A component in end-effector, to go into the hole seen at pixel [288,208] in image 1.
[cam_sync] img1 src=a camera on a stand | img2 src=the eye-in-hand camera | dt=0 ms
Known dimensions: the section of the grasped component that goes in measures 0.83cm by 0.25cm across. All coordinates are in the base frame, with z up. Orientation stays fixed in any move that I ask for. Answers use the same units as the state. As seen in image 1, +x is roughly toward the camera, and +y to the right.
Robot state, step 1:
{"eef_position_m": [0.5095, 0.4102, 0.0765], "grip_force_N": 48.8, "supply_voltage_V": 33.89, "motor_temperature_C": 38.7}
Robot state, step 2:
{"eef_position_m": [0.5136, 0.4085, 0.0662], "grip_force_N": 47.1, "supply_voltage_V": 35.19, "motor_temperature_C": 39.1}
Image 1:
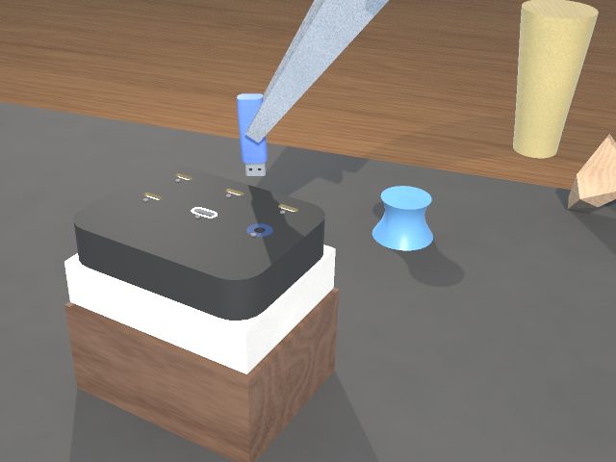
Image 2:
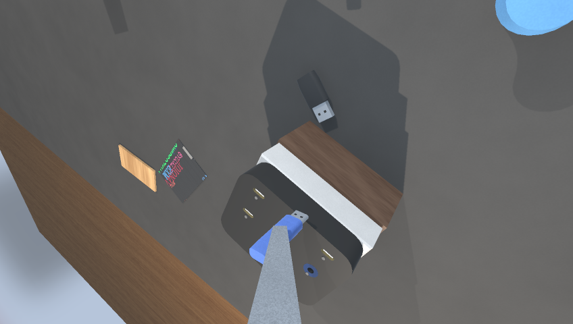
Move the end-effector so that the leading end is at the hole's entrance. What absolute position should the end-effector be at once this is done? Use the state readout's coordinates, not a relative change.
[0.5378, 0.4213, 0.0638]
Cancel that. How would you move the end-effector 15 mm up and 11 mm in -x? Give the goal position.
[0.5026, 0.4085, 0.0812]
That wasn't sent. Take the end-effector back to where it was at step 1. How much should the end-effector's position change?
[-0.0041, 0.0017, 0.0103]
